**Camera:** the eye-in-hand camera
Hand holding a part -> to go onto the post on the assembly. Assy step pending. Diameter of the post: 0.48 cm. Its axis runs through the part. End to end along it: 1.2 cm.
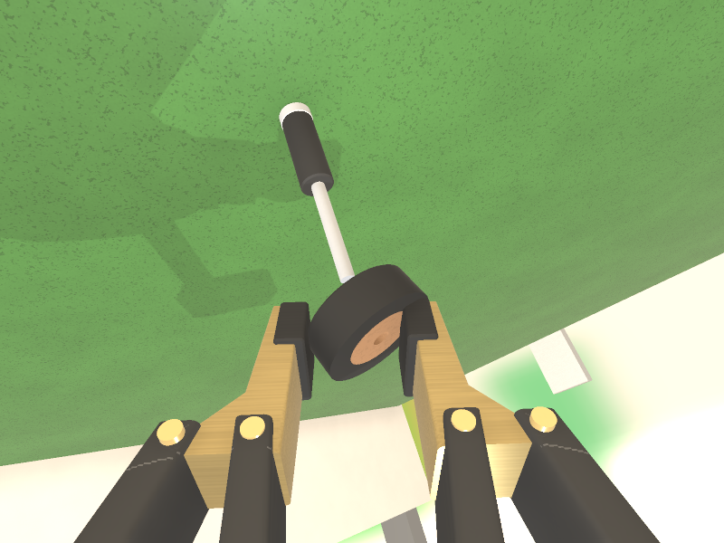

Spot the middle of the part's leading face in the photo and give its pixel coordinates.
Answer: (355, 307)
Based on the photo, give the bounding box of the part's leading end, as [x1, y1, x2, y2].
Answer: [304, 262, 401, 349]
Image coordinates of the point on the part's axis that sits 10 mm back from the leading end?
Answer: (377, 333)
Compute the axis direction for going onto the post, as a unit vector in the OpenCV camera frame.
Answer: [-0.29, -0.85, 0.44]
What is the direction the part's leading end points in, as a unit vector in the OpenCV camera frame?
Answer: [-0.60, -0.65, 0.46]
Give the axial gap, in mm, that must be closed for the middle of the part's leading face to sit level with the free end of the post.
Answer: 11 mm
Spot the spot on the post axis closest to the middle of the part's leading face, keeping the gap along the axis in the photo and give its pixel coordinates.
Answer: (358, 312)
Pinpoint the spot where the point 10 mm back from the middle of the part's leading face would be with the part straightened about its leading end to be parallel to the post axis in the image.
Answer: (365, 340)
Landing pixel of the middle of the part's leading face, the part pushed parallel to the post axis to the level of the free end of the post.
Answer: (344, 273)
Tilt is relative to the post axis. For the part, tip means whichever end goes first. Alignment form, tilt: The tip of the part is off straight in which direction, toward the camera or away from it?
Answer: The tip is off straight by 4° away from the camera.
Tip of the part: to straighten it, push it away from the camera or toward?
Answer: Toward
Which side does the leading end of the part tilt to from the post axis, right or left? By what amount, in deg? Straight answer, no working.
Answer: 21 degrees left
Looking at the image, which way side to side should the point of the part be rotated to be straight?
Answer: Right
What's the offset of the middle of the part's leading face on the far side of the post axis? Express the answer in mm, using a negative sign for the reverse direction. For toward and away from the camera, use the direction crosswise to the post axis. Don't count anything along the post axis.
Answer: -5
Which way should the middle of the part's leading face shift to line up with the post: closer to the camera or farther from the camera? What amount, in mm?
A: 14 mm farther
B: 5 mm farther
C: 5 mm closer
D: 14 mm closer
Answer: B
